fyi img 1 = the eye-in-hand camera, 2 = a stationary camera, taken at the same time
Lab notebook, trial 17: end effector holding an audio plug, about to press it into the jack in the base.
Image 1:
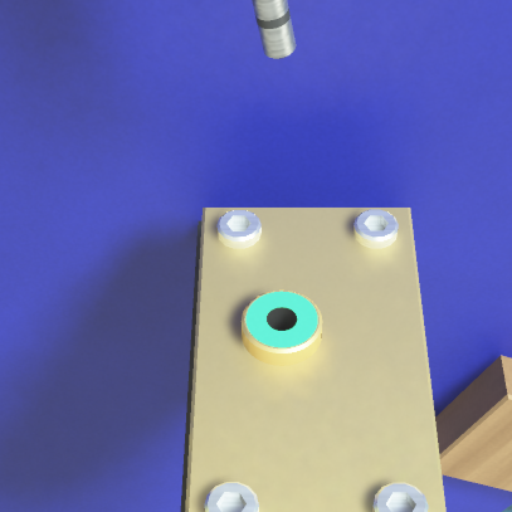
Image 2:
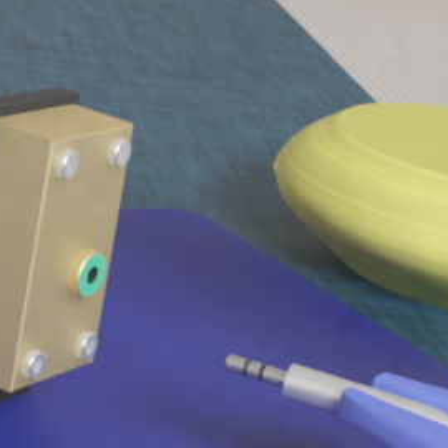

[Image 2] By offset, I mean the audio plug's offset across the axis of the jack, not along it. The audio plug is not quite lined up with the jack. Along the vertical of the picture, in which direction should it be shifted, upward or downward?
Upward

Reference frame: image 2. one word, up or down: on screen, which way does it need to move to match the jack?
up

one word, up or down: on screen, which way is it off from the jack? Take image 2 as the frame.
down

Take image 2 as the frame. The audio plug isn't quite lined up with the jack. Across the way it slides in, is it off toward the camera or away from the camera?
away

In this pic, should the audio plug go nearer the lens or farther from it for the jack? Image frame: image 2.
Nearer

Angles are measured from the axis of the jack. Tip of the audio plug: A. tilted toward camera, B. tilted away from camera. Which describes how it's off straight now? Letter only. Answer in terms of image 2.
A

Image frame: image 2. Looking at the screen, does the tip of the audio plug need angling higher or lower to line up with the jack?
Higher

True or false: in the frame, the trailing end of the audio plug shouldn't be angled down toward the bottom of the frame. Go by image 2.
False
